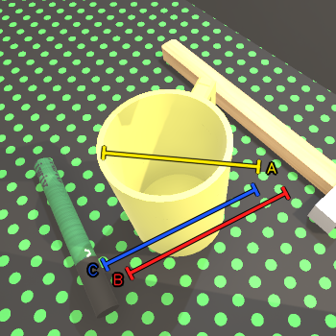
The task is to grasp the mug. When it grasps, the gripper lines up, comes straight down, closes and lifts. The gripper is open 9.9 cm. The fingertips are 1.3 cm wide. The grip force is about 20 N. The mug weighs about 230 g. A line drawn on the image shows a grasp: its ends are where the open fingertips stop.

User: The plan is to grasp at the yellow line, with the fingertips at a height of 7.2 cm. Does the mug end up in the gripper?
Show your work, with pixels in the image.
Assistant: Open fingertips: [103, 152] and [258, 166]
Way in: clear.
The fingers overlap it by 2.9 cm from their tips.
Width at the pads: 7.4 cm
Once gripped, the pads press on it head-on.
Weight: about 230 g
Center of mass: [177, 180], 0.0 cm horizontally from the middle of where it's gripped
The pads can hold that.
Answer: Yes.
